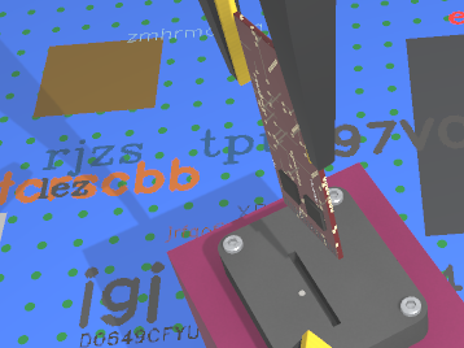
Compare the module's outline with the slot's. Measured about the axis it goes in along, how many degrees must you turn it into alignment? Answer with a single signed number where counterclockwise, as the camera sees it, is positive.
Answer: -6 degrees

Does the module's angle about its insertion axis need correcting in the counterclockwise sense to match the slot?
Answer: No.

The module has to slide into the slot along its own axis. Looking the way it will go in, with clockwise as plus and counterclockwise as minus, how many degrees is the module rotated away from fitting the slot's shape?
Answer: -6°

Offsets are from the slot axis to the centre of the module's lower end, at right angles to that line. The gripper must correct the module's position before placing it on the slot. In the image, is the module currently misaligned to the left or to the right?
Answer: To the right

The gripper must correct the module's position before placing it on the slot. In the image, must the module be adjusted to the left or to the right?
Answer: To the left

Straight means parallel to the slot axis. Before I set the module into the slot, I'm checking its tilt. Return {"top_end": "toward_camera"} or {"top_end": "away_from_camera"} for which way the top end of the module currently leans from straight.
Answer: {"top_end": "away_from_camera"}

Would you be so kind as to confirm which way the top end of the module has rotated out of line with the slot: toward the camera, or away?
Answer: Away

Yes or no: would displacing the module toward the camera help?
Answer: Yes

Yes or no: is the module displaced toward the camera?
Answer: No

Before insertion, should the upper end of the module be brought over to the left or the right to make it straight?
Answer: right

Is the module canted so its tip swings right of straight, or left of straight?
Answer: Right
